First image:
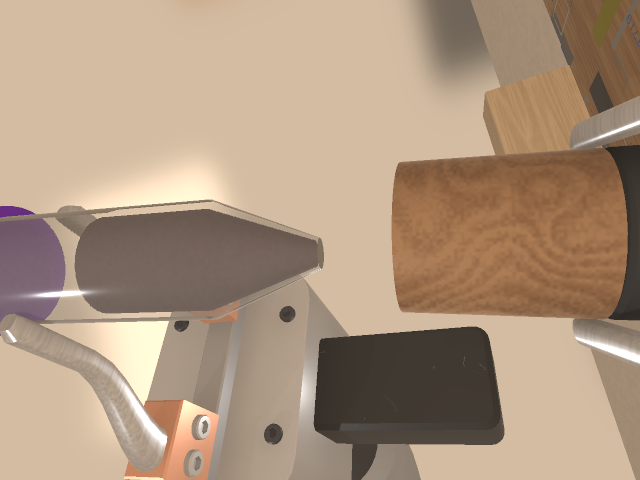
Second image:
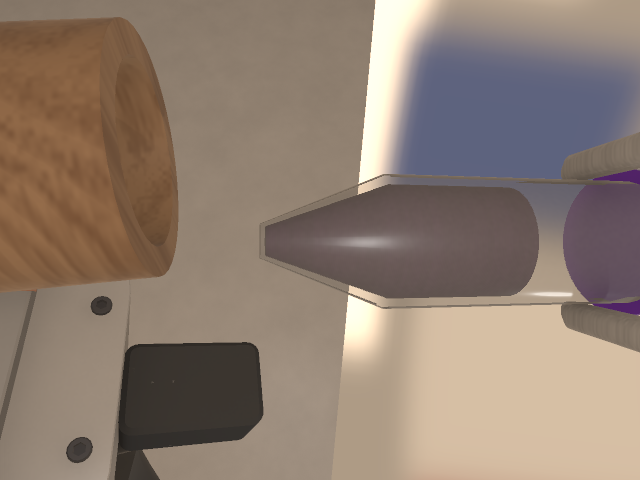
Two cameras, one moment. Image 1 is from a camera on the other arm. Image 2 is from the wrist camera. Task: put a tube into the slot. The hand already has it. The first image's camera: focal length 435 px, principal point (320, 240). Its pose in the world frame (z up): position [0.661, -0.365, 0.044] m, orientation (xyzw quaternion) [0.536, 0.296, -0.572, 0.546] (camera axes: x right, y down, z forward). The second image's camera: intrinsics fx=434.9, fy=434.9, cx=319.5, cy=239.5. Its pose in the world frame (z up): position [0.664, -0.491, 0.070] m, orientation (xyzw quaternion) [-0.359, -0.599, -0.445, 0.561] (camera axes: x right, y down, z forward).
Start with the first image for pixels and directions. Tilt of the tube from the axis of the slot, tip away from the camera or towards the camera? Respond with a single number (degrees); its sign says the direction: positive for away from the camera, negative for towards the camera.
+6.2

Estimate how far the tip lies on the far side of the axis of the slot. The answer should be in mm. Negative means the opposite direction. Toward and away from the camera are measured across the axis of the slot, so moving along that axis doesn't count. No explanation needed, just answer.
-16

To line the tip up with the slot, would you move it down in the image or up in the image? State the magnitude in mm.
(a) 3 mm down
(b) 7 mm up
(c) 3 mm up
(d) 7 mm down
c

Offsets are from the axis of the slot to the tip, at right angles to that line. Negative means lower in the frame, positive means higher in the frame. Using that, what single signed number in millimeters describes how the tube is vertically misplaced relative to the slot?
-3 mm

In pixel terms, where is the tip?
(320, 253)

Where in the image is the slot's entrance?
(403, 237)

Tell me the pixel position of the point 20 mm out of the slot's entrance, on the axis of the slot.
(304, 238)

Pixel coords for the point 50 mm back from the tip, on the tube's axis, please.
(57, 267)

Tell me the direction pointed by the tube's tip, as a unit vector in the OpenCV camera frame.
[0.98, -0.06, -0.21]

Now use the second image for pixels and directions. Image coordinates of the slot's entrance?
(149, 154)

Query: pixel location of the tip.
(259, 241)

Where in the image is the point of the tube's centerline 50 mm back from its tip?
(565, 241)

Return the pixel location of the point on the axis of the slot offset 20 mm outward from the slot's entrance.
(321, 142)

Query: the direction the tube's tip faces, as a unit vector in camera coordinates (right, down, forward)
[-0.98, 0.00, -0.17]

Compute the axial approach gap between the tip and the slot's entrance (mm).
11 mm

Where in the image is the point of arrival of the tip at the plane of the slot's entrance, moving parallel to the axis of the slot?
(180, 248)

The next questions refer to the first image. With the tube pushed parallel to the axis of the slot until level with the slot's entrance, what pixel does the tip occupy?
(389, 252)

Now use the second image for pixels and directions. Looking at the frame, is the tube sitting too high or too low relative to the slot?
Too low

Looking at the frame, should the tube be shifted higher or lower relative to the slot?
Higher

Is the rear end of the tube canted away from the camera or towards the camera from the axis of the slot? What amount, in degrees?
away, 3.3°

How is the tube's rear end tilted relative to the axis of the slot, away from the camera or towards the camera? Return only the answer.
away
